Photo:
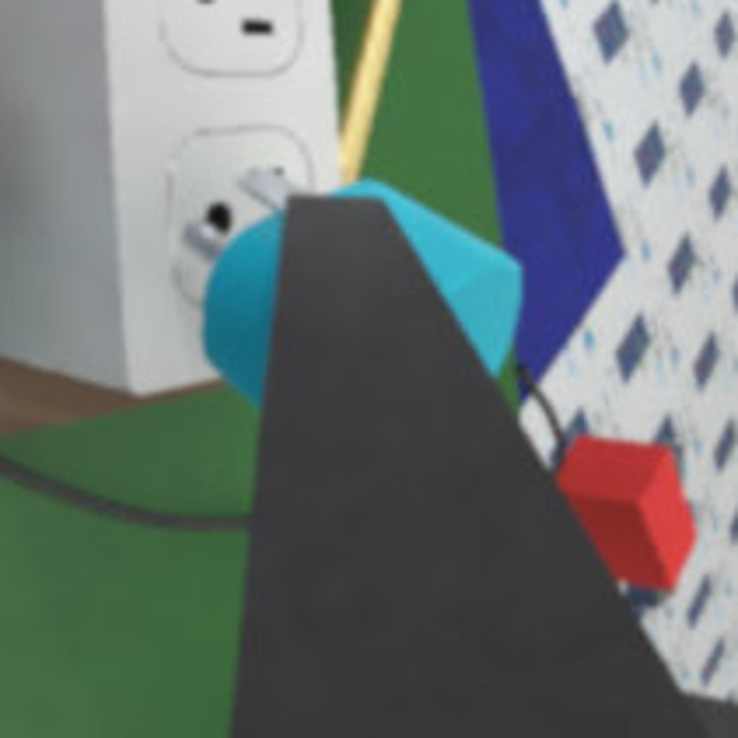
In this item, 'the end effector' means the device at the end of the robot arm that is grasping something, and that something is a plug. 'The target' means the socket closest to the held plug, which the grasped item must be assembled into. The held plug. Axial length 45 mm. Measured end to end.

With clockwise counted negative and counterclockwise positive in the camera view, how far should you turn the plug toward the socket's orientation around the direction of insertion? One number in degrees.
-13°
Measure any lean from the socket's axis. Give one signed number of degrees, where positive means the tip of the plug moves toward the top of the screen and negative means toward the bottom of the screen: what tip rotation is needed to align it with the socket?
-25
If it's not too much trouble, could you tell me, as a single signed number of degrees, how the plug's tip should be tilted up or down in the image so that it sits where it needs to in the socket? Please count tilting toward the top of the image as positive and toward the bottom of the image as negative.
-25°
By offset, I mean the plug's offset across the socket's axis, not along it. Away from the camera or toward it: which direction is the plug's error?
Toward the camera.
